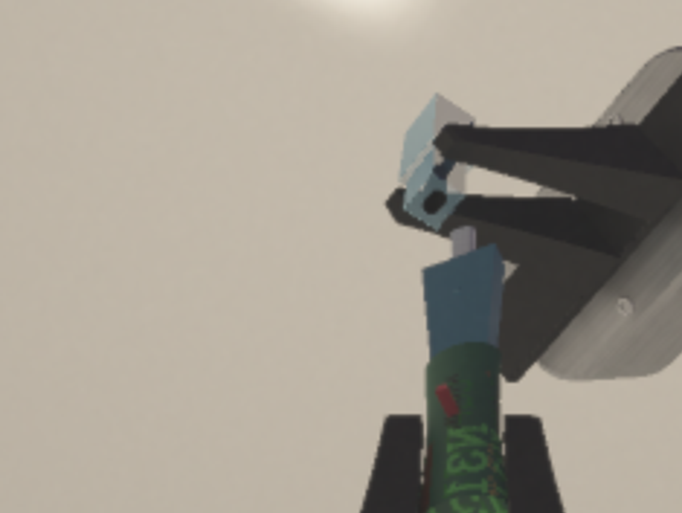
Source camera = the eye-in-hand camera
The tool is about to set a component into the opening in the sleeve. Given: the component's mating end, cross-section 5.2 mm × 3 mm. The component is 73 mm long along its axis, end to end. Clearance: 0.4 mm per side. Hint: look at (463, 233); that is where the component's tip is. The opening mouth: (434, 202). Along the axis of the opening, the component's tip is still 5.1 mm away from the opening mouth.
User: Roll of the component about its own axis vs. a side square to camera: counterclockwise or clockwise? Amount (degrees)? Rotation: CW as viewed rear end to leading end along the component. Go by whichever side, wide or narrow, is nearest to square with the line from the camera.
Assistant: Unclear from this view: probably between 3° counterclockwise and 34° counterclockwise. I'd look again from closer, or from another side.
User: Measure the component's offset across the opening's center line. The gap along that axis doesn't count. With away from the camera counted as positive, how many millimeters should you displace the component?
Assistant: -4.2 mm
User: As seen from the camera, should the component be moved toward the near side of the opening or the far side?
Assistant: near
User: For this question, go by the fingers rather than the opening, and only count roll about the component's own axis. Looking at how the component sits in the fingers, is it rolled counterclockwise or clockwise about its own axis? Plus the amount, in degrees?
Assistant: Hard to tell from this view: somewhere between 11° counterclockwise and 42° counterclockwise. I'd look again from closer, or from another side.
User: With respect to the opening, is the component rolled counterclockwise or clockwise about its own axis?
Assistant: Clockwise
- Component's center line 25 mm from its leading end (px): (463, 304)
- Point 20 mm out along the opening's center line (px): (431, 253)
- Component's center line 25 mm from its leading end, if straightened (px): (463, 304)
